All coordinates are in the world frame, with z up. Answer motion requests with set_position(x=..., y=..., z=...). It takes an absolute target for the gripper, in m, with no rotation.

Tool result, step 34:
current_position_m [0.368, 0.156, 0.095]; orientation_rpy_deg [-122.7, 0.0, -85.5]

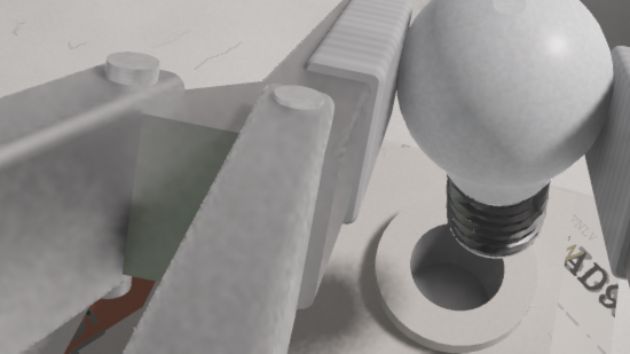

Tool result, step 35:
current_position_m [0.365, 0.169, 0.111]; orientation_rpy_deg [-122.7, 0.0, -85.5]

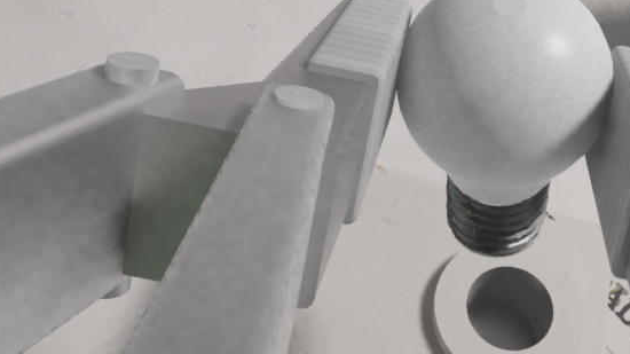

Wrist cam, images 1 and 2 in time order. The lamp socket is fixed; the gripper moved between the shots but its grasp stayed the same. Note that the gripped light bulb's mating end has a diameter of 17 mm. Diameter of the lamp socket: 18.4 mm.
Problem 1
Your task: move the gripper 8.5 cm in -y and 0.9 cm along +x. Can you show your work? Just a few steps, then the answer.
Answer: Now at [0.365, 0.169, 0.111]
Move by [0.009, -0.085, 0.000]
x: 0.365 + 0.009 = 0.374
y: 0.169 - 0.085 = 0.084
z: 0.111 + 0.000 = 0.111
So: set_position(x=0.374, y=0.084, z=0.111)

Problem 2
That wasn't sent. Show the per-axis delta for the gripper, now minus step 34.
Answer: [-0.003, 0.013, 0.016]
